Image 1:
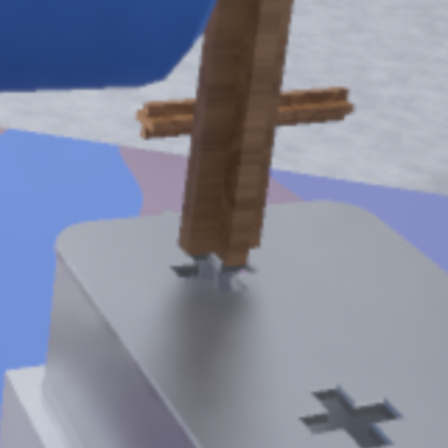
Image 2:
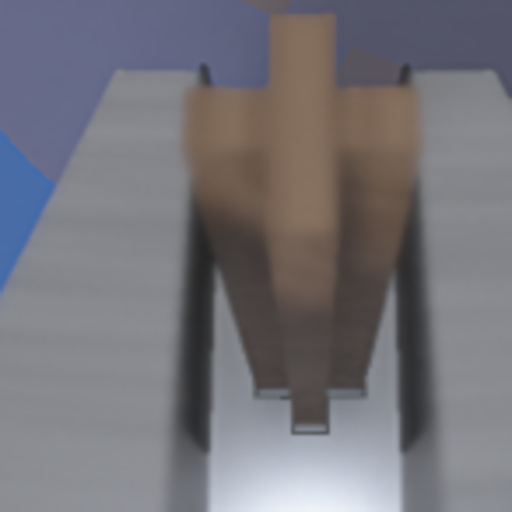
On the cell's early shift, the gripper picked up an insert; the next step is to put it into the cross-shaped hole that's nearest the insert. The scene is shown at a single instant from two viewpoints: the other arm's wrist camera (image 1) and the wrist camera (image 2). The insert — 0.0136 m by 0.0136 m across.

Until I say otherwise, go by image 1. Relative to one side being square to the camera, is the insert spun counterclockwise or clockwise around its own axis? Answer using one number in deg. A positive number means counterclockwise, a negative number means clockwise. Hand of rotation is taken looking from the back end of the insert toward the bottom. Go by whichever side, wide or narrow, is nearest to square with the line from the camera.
29
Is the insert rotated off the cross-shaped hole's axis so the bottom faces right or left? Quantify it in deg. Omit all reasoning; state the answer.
0°
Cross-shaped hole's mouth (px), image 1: (215, 269)
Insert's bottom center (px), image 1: (218, 246)
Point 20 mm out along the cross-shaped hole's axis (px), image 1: (230, 159)
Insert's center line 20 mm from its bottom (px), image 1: (233, 135)
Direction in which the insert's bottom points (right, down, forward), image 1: [-0.12, 0.97, 0.22]
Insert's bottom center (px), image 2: (309, 375)
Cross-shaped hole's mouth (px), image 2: (310, 380)
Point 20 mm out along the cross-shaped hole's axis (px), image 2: (310, 354)
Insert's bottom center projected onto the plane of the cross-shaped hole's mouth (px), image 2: (309, 380)
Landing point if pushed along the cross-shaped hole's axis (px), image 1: (215, 269)
